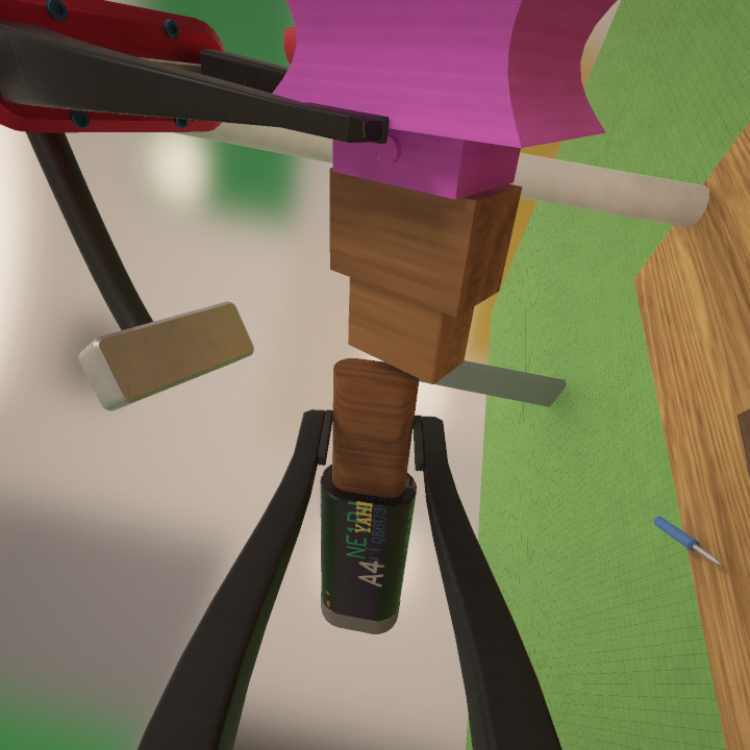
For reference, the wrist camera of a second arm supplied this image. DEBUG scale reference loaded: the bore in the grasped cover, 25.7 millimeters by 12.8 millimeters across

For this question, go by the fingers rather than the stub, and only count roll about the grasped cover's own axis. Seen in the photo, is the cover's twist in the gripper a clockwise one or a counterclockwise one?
It's a clockwise twist.
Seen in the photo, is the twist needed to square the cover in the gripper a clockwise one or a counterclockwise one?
It's a counterclockwise twist.
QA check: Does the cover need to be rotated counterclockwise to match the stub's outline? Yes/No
Yes
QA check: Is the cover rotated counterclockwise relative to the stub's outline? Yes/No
No
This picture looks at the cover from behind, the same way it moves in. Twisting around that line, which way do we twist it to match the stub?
Counterclockwise.
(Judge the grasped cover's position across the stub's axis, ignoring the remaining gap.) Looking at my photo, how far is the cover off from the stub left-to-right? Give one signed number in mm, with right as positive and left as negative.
+7 mm
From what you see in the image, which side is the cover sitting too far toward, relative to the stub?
The right
